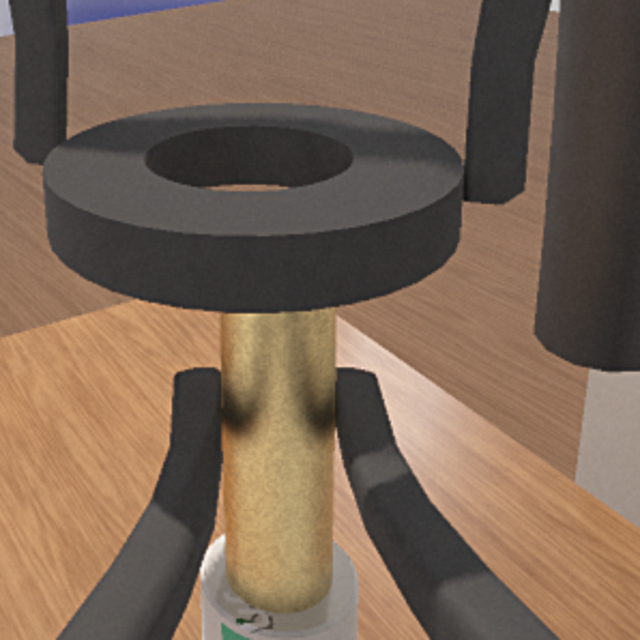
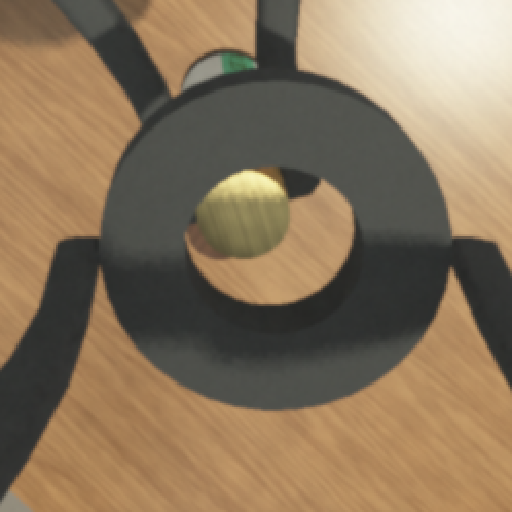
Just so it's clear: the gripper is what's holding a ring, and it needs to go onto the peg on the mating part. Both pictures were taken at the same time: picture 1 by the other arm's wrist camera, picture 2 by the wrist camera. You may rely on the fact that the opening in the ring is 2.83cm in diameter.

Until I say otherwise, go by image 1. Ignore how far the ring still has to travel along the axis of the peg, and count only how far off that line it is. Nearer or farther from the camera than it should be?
farther

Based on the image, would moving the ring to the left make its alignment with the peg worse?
Yes
